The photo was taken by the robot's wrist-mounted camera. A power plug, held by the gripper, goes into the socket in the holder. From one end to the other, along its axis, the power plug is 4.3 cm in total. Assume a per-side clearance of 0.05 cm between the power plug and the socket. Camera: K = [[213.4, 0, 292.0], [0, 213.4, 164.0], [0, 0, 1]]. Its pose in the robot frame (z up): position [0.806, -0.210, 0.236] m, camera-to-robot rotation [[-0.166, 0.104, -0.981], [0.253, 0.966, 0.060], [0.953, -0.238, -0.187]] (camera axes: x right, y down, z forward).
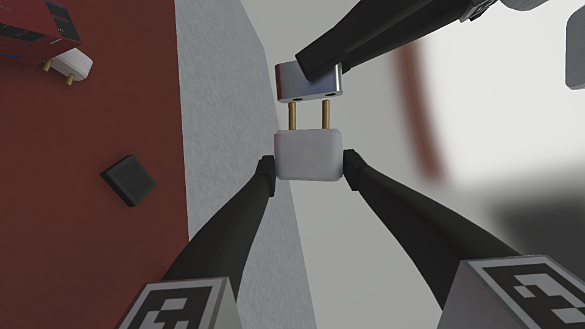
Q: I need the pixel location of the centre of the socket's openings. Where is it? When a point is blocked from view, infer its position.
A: x=313, y=97
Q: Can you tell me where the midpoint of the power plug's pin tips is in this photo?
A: x=308, y=101
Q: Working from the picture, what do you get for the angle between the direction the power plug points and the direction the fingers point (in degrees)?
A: 71°
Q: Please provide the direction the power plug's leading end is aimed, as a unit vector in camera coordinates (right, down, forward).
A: [-0.01, -1.00, -0.10]
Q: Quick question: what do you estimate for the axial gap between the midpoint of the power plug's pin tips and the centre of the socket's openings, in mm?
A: 3.0 mm
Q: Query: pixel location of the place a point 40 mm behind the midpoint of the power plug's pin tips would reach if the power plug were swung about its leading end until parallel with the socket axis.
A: x=314, y=172
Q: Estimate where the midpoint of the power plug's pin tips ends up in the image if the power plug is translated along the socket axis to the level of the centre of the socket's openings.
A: x=308, y=95
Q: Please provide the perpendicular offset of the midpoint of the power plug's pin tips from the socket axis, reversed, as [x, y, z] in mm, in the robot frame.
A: [-5.1, 0.5, 2.6]
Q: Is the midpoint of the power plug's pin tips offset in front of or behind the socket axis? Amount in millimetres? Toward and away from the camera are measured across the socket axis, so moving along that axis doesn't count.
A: Hard to tell from this view: somewhere between 14.0 mm in front and 2.0 mm in front. A closer look or another angle would help.
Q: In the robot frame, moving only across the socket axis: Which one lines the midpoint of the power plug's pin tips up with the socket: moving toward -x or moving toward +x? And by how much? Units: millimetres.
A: Can't tell exactly from this view: somewhere between 9.0 mm -x and 2.0 mm +x. I'd look again from closer, or from another side.
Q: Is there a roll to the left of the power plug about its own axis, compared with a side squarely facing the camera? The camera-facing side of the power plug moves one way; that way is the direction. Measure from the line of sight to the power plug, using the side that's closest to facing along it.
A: Yes
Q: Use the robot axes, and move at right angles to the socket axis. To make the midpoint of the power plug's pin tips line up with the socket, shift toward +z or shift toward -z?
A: +z
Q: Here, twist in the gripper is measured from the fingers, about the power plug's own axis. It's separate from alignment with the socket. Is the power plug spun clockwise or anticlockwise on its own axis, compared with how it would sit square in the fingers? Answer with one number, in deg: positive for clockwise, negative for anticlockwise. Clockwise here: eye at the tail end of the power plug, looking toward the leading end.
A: -15
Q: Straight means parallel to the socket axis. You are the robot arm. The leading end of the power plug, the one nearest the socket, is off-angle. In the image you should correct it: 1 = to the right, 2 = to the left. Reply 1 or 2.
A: 2
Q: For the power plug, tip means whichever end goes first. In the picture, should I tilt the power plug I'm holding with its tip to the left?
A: Yes
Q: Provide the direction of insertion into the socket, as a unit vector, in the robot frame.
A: [0.00, -0.98, 0.17]
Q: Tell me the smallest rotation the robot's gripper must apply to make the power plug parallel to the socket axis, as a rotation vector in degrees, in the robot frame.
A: [4, 0, 0]
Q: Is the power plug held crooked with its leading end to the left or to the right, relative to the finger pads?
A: Right
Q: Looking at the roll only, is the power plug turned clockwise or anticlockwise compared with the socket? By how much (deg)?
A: Clockwise, 1°
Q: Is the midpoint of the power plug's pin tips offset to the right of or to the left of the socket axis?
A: Left
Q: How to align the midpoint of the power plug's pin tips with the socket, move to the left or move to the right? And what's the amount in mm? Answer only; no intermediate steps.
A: Right, 3.0 mm
